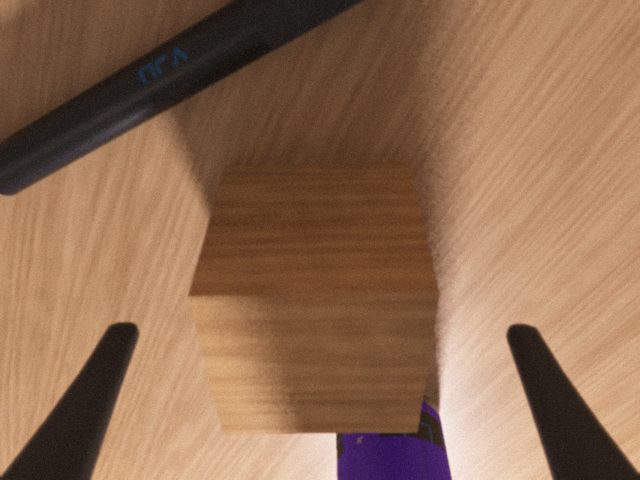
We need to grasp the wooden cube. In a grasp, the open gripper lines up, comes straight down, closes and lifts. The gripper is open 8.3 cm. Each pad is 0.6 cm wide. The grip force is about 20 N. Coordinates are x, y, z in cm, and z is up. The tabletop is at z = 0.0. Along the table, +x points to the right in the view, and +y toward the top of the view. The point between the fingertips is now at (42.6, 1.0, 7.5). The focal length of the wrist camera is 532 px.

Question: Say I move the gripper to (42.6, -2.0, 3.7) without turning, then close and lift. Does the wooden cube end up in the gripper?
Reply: Yes.

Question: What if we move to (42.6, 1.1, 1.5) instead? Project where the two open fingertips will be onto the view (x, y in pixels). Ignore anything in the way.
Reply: (190, 182) and (455, 183)
